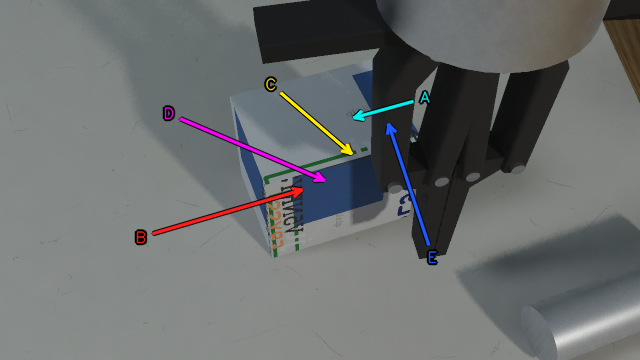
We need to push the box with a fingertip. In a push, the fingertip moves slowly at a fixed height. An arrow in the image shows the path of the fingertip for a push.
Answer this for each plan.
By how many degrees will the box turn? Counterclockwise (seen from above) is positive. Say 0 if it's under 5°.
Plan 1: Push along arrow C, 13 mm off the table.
-23
